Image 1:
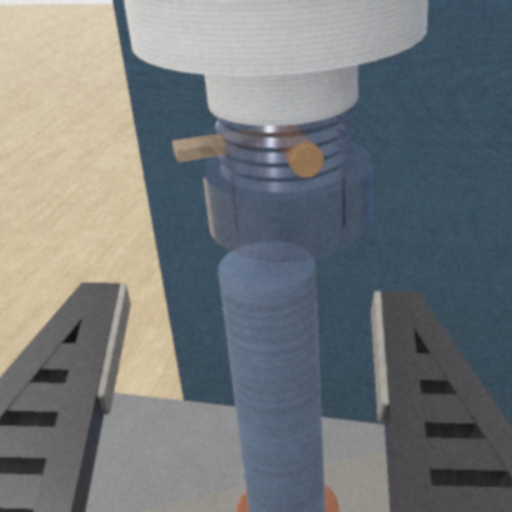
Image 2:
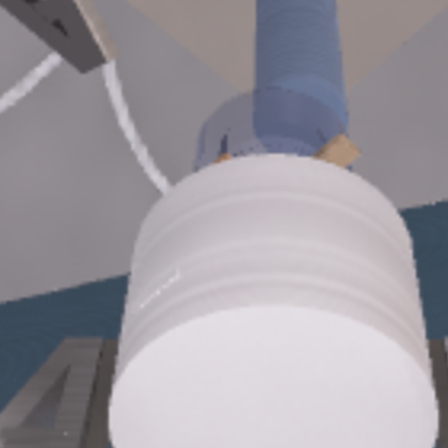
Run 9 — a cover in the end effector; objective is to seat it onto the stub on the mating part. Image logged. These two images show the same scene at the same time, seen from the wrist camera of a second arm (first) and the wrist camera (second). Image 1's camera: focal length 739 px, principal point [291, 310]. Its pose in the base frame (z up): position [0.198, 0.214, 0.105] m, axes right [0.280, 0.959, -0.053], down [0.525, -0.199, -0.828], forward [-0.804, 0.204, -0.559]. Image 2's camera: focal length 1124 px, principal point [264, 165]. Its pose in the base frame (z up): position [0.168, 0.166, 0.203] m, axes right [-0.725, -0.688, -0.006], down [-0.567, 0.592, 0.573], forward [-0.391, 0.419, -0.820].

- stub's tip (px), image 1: [266, 265]
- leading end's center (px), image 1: [290, 222]
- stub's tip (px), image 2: [300, 121]
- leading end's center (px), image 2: [273, 154]
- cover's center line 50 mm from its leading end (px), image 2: [273, 375]
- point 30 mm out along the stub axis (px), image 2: [304, 231]
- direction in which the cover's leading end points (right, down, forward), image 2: [0.01, -0.57, 0.82]
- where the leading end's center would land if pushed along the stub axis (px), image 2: [273, 125]
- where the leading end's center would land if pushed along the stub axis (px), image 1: [293, 268]
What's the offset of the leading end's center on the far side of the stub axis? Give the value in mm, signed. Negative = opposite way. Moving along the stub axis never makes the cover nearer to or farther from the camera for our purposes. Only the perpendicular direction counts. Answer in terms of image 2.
1
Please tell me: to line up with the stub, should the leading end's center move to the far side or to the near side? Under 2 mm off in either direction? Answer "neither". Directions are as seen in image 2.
neither
